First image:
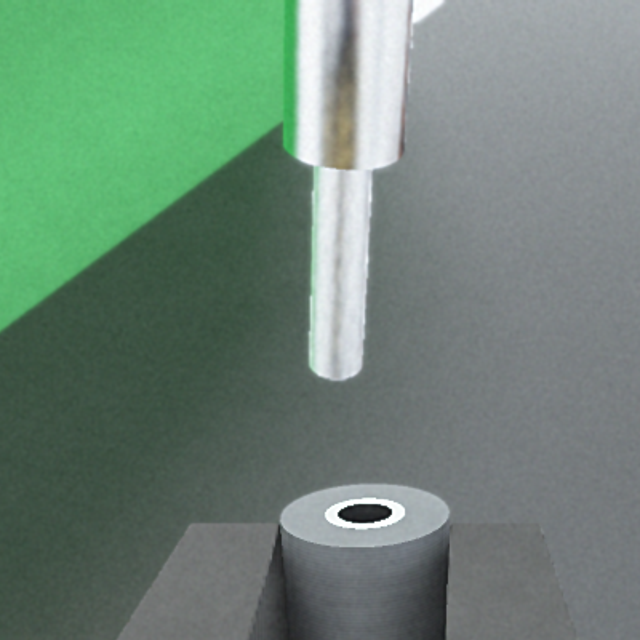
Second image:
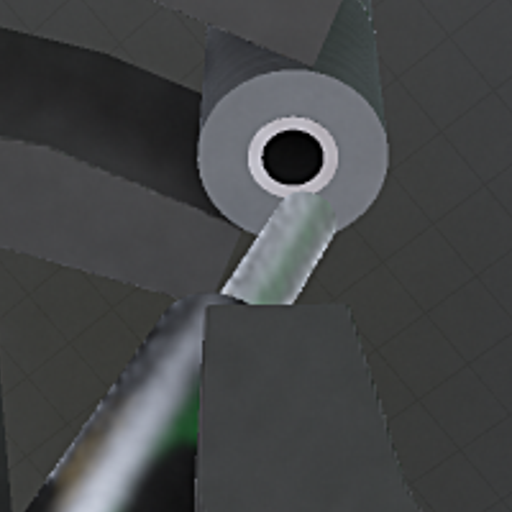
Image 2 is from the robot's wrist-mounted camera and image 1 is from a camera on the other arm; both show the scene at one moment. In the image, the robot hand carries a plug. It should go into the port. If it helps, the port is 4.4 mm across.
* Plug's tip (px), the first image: (335, 371)
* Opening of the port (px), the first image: (365, 513)
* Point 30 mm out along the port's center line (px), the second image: (297, 390)
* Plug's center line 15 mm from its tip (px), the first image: (342, 186)
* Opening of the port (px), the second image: (292, 157)
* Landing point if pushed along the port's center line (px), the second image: (306, 136)
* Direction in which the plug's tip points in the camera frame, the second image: [0.30, -0.46, 0.83]
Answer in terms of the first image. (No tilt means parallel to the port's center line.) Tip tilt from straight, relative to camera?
17° away from the camera.
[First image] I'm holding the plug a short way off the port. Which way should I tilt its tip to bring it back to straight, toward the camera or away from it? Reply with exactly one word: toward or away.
toward
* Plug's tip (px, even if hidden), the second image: (309, 214)
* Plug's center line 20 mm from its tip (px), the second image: (209, 373)
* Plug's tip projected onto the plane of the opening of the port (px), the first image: (342, 512)
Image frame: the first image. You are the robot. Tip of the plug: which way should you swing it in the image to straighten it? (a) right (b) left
a
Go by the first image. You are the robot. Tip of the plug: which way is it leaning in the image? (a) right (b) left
b
